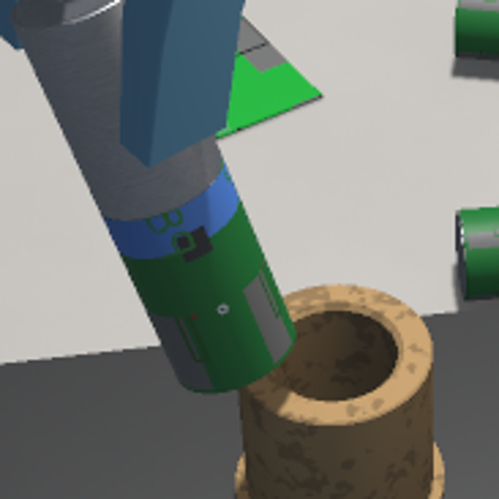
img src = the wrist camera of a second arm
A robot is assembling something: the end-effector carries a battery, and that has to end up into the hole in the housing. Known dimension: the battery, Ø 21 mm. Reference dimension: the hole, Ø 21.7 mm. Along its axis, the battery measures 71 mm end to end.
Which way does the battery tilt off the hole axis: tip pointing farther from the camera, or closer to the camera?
closer
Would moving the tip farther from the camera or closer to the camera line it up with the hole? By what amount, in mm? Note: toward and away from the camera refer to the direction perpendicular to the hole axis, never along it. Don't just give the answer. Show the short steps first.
Tip at (236, 353), hole at (334, 350)
Gap along the axis ≈ 4.8 mm
Pushed straight in, it lands at (238, 374)
Its miss has a component of 15.6 px closer to the camera
Scale that way ≈ 4.26 px/mm
Offset = 15.6 / 4.26 = 3.7 mm
Answer: farther, 3.7 mm
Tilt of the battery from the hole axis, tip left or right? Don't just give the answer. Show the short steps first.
Tip at (236, 353)
50 mm back along its center line: (125, 102)
If it were straight, that would be at (215, 118)
The difference has a component of 91.4 px left
At about 6.65 px/mm, that's 91.4 / 6.65 = 13.7 mm
Its back end leans asin(13.7 / 50) = 16° that way, so its tip points right
Answer: right
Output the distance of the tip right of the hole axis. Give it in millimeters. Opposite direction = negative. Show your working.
Tip at (236, 353), hole at (334, 350)
Gap along the axis ≈ 4.8 mm
Pushed straight in, it lands at (238, 374)
Its miss has a component of 97.1 px left
Scale that way ≈ 5.98 px/mm
Offset = 97.1 / 5.98 = 16.2 mm
Answer: -16.2
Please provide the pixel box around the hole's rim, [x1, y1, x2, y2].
[270, 306, 398, 397]
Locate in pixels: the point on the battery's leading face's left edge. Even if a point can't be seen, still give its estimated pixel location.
(176, 373)
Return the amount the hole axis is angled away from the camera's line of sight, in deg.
45°
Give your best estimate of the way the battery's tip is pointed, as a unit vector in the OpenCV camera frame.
[0.28, 0.83, 0.48]
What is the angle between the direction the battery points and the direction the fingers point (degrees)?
27°
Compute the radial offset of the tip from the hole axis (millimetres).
16.7 mm
